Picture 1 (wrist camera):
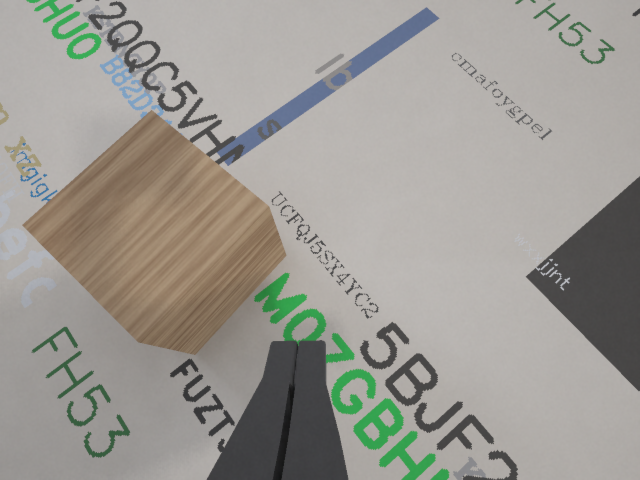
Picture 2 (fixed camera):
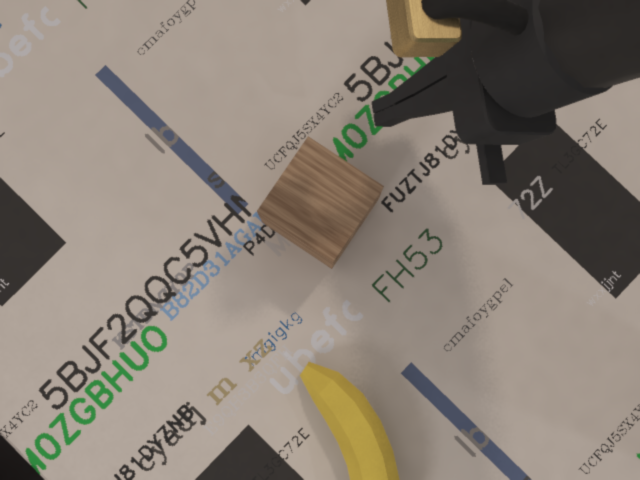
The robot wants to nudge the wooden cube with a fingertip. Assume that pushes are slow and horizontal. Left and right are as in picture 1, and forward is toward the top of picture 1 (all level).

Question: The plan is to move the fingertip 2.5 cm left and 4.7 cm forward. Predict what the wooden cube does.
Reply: It slides, and turns counterclockwise by about 25° (seen from above).

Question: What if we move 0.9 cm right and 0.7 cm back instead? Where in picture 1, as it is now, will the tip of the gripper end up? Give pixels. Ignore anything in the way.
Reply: (327, 385)

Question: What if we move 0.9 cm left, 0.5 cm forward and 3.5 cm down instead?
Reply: (281, 352)
